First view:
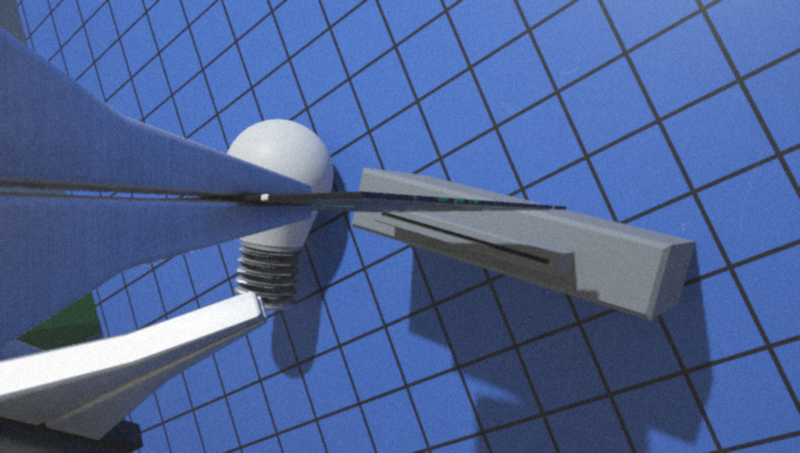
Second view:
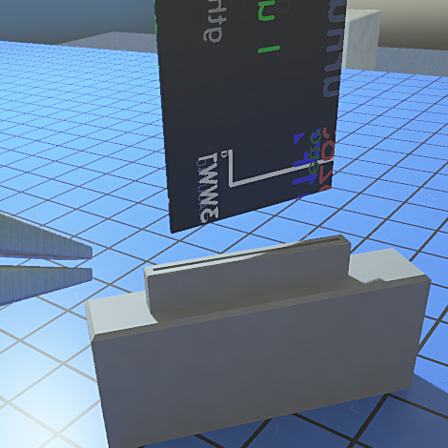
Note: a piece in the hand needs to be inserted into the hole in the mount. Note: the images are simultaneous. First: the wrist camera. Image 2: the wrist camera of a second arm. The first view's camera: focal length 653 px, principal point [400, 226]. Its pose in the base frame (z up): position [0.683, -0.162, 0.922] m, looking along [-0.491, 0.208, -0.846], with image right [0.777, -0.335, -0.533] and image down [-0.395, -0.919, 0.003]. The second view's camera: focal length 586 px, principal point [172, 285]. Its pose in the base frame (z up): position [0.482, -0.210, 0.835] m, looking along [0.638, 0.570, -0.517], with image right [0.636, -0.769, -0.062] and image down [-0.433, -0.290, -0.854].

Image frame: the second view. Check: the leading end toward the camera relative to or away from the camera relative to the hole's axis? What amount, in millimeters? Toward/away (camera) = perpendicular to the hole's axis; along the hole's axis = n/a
away, 9.8 mm
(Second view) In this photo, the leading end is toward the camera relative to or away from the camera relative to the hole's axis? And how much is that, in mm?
away, 9.8 mm
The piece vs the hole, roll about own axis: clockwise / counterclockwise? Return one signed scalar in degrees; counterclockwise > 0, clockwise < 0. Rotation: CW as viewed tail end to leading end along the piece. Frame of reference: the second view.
+14
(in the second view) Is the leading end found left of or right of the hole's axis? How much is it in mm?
right, 1.7 mm
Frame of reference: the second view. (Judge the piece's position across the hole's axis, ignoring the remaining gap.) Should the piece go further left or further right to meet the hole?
left
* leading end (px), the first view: [466, 209]
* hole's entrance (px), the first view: [459, 235]
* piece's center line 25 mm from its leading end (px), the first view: [419, 207]
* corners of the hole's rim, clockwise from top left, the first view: [384, 211], [546, 258], [545, 263], [383, 216]
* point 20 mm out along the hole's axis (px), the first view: [423, 237]
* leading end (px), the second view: [255, 209]
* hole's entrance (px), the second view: [248, 254]
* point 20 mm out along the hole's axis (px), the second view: [249, 186]
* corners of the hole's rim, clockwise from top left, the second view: [155, 268], [335, 238], [337, 240], [156, 270]
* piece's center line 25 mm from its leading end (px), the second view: [256, 122]
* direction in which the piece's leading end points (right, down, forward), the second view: [0.06, 0.85, 0.52]
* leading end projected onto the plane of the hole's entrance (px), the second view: [254, 238]
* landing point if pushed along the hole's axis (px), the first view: [481, 210]
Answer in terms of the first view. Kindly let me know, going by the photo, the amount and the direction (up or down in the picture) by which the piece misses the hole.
Up, 7.2 mm
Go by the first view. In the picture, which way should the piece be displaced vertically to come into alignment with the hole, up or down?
Down
